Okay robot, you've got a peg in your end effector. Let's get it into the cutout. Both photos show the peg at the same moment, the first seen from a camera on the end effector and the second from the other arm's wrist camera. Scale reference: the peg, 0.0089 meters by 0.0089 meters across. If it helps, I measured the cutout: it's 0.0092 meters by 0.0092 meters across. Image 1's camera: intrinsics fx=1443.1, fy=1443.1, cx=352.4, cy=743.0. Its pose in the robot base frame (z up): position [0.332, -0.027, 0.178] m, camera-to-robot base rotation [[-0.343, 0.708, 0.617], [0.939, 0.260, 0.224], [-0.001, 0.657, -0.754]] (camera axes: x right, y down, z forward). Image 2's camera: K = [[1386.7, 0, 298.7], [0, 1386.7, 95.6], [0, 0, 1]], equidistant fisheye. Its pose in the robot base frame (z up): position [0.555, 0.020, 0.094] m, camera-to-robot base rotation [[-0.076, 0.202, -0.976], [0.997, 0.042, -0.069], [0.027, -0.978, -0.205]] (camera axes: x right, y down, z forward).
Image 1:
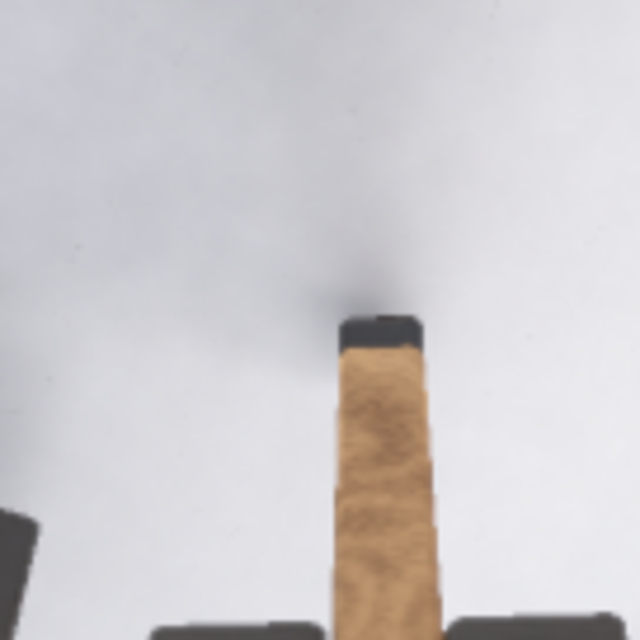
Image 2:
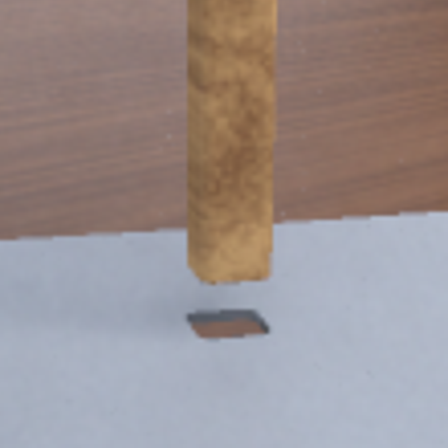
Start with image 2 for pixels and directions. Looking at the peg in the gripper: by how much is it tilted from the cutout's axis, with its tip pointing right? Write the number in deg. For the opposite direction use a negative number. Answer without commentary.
0
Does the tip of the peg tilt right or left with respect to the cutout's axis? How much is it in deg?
0°
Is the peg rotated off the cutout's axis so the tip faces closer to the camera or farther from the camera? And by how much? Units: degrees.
0°
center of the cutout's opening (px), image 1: (381, 356)
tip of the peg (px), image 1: (382, 386)
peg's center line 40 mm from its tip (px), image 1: (386, 609)
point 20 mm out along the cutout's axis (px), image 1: (384, 449)
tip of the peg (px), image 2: (228, 270)
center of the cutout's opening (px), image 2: (227, 323)
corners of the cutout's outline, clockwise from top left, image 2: (182, 313), (253, 307), (275, 334), (200, 340)
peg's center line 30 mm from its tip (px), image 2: (231, 23)
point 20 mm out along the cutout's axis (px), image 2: (230, 165)
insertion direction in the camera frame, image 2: [-0.03, 0.98, 0.20]
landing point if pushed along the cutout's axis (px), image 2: (227, 323)
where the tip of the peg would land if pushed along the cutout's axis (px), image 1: (381, 356)
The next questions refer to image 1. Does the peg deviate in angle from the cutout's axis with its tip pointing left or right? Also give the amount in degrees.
0°
